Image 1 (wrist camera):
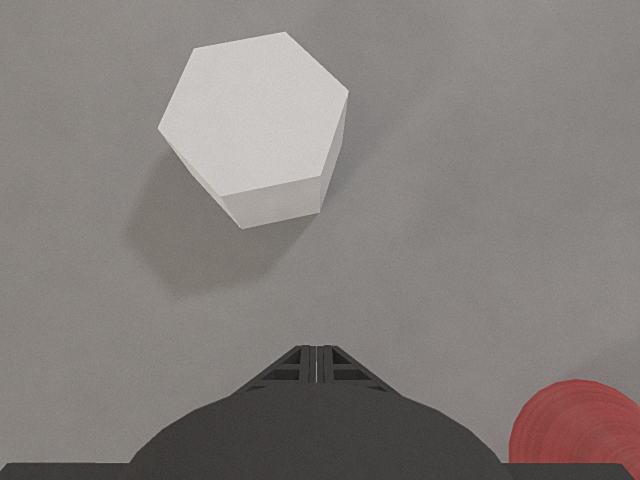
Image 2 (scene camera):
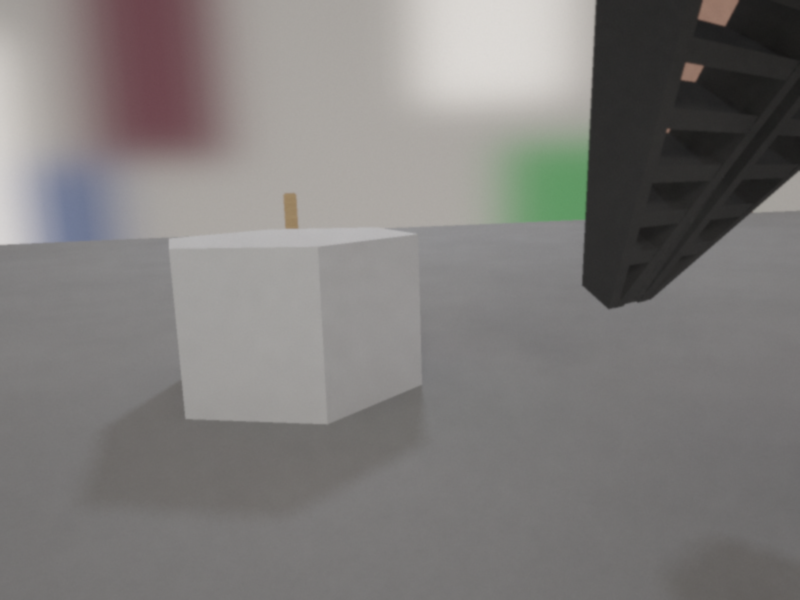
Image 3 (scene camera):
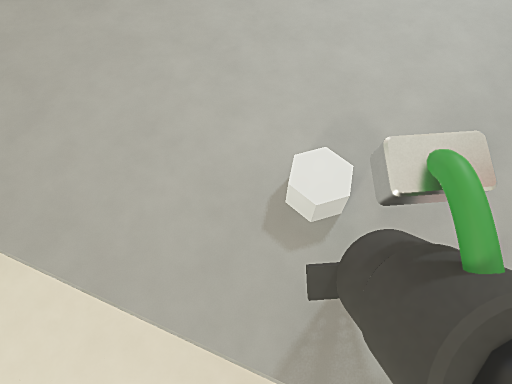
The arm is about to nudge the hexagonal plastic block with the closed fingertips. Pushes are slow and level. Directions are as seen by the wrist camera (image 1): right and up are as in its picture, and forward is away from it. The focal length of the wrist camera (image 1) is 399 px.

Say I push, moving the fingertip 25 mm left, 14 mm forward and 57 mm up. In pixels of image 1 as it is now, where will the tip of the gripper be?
[240, 170]

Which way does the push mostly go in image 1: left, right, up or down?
up

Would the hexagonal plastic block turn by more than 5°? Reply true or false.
true
